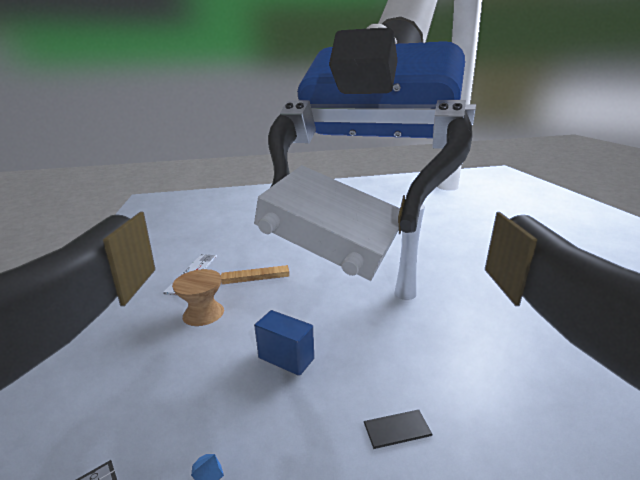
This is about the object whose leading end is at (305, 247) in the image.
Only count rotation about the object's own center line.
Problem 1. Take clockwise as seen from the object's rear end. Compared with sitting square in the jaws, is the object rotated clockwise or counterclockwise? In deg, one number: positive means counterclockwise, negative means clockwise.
18.1
